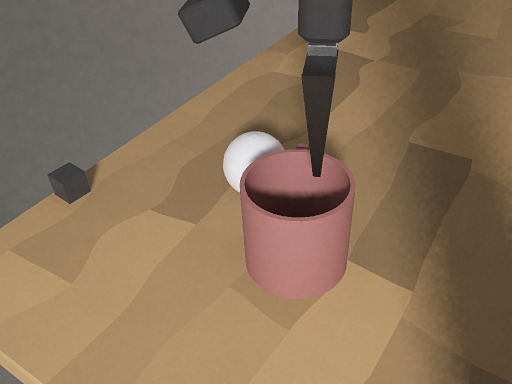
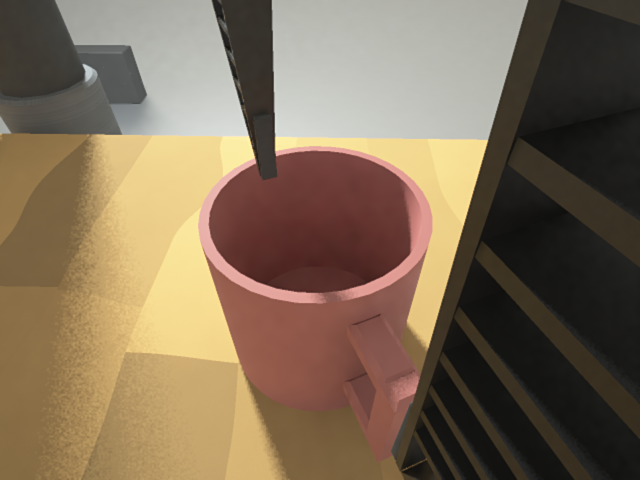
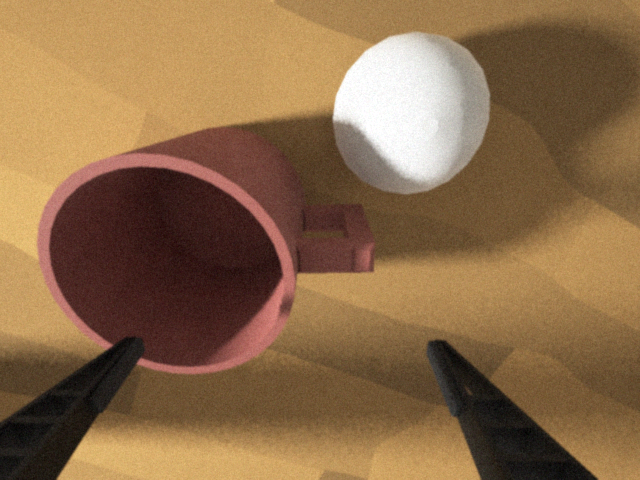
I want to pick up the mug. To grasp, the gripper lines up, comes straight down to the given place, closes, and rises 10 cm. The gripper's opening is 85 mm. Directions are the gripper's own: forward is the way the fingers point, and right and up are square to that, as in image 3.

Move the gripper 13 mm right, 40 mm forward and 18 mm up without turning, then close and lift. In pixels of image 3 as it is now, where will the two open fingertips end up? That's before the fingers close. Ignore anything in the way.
(219, 236) and (436, 238)

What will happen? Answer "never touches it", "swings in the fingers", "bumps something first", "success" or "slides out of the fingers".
success

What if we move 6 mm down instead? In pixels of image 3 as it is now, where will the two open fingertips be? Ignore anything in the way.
(150, 359) and (424, 362)
